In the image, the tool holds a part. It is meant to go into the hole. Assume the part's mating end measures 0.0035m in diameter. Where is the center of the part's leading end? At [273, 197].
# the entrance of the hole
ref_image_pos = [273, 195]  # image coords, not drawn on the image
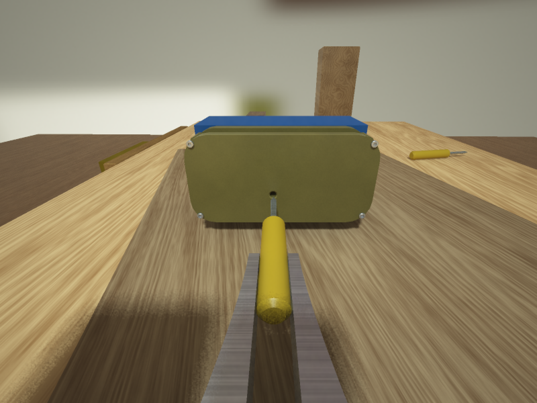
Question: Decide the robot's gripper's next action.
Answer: It's lined up and straight, so push it straight in.
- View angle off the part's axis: 25°
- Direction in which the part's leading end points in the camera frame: [0.00, -0.43, 0.90]
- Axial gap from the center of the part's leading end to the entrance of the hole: 3.4 mm
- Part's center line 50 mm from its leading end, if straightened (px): [273, 241]
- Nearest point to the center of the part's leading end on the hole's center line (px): [273, 197]
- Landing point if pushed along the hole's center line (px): [273, 195]
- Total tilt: 0°
